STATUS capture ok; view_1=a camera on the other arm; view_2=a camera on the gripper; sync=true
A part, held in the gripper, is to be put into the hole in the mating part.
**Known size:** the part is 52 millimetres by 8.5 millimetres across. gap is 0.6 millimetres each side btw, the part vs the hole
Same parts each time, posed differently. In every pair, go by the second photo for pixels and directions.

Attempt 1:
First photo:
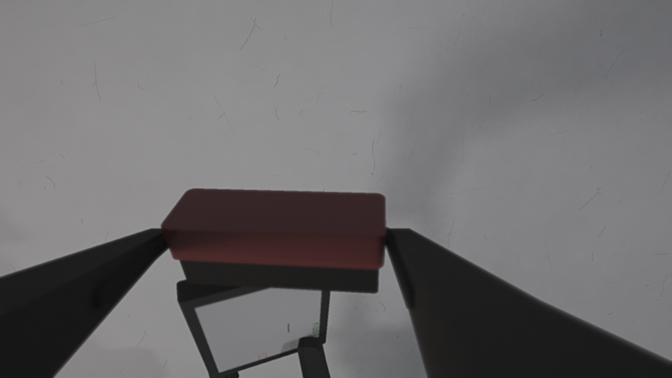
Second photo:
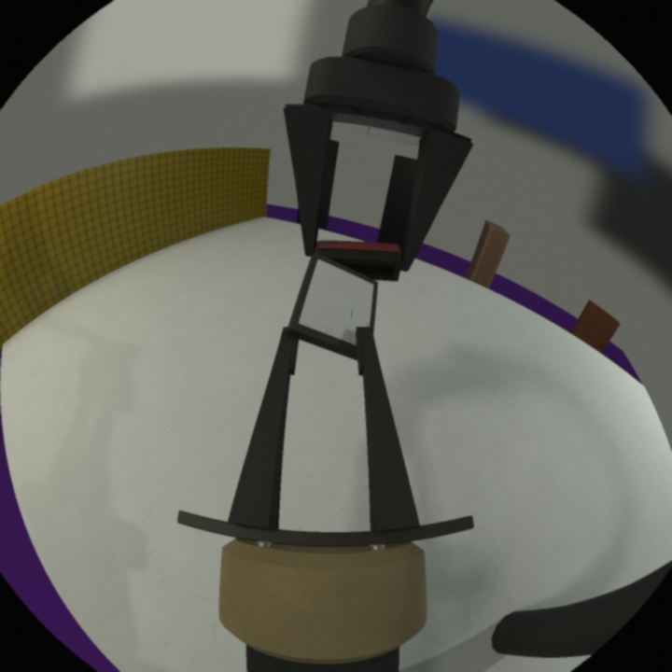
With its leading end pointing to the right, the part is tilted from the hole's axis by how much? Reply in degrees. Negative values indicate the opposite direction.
7
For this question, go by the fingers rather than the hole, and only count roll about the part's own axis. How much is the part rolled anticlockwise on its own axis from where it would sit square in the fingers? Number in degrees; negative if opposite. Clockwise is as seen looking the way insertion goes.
-25
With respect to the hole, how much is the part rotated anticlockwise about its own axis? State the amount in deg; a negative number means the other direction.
-26
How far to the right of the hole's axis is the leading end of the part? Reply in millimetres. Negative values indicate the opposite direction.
-9.7
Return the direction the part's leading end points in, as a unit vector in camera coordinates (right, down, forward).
[0.16, -0.86, 0.49]

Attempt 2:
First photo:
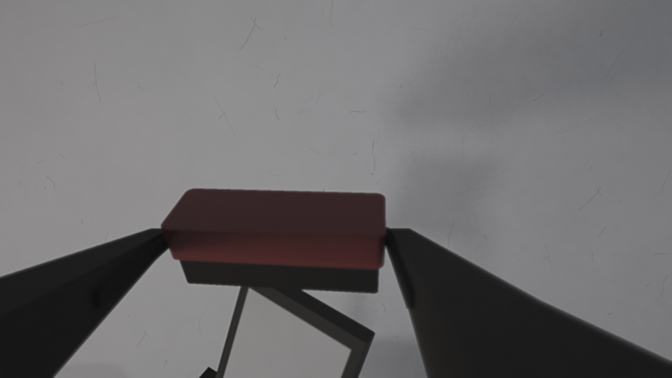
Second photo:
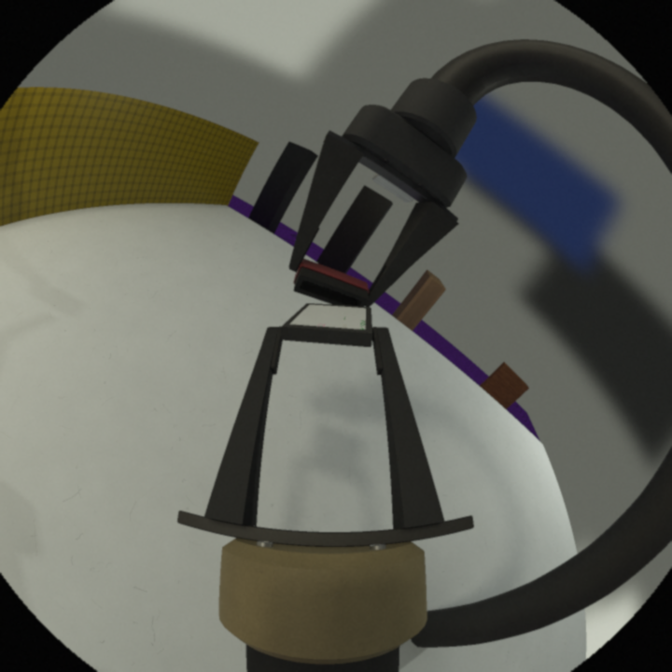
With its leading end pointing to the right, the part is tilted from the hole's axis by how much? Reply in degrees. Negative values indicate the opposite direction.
7
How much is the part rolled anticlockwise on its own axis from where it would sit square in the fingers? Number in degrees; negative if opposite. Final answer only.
-2
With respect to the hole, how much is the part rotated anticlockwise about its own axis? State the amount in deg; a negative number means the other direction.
24
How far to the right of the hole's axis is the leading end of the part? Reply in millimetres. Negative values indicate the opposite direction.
5.2
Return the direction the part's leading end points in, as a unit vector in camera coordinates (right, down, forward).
[0.13, -0.35, 0.93]
